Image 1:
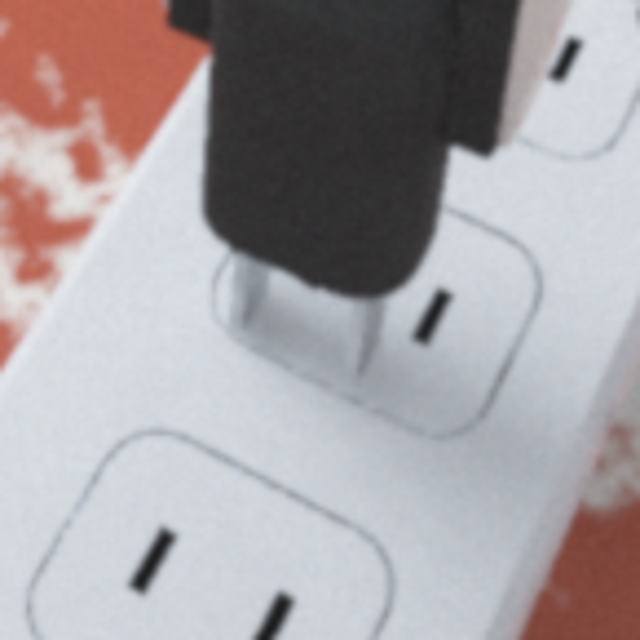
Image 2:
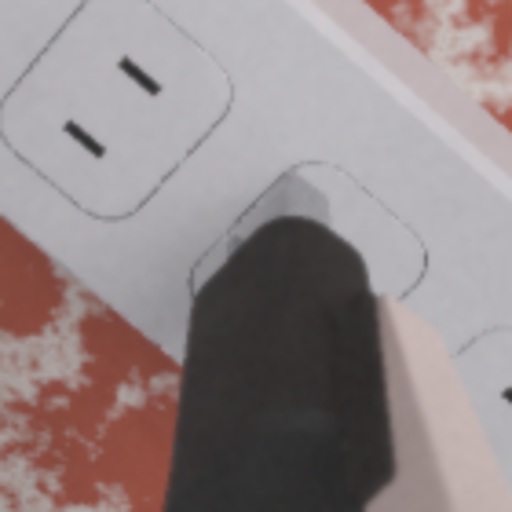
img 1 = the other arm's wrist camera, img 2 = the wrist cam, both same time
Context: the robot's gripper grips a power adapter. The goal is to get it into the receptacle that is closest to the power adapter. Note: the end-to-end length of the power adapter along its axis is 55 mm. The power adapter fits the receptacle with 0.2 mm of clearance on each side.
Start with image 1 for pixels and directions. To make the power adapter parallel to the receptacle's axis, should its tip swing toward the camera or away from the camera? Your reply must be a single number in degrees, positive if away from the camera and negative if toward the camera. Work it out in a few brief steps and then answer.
If it were straight, the power adapter would be seen about 28° from end-on
It's seen about 36° from end-on
Its tail end leans 36 - 28 = 8° away from the camera, so its tip points toward the camera
Answer: 8
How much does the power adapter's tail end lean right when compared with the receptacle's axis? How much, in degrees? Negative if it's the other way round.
0
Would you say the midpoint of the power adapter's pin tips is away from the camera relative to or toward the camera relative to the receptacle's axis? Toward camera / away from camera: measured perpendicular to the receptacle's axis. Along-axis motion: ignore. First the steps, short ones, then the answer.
Image 1: tip at (304,335), receptacle at (377,288)
Image 2: tip at (277,217), receptacle at (305,273)
Let g be the gap along the axis, d the offset away from image 1's camera, and s the offset to the right in image 1
s ≈ -6.8 mm
In image 1 it looks -5.8 mm out along the axis: 0.49 g + 0.87 d + 0.03 s = -5.8
In image 2 it looks -5.3 mm across the axis (right is positive): 0.98 d - 0.21 s = -5.3
Solving: g = 0.8 mm, d = -6.9 mm
Answer: Toward
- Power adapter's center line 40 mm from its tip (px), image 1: (335,70)
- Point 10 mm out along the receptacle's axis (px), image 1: (384,239)
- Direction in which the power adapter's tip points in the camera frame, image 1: [-0.04, 0.77, 0.64]
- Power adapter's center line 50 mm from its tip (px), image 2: (281,478)
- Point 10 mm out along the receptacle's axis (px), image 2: (298,309)
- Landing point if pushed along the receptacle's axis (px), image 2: (277,215)
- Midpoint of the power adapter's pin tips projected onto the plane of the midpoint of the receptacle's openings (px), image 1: (304,339)
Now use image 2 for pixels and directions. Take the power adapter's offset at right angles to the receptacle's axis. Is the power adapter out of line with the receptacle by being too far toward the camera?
Yes
